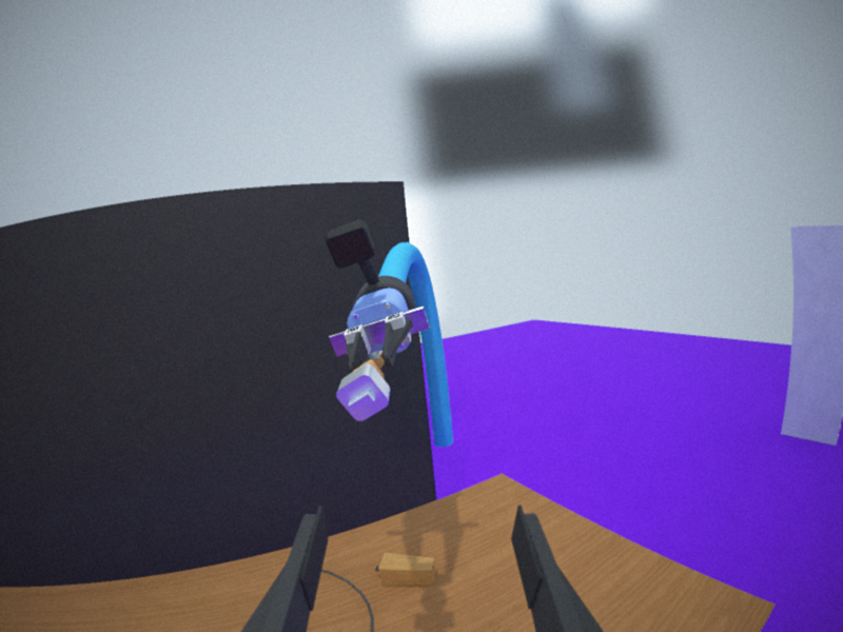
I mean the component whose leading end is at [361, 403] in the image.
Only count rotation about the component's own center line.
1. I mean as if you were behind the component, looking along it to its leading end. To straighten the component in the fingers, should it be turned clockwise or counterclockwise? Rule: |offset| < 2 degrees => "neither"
Counterclockwise
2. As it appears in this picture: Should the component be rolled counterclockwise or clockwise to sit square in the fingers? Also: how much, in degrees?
Clockwise, 17 degrees
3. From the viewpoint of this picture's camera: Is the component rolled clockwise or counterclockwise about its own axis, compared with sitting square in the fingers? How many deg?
Counterclockwise, 17 degrees
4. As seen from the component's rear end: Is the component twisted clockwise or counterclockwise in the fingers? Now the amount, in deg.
Clockwise, 17 degrees
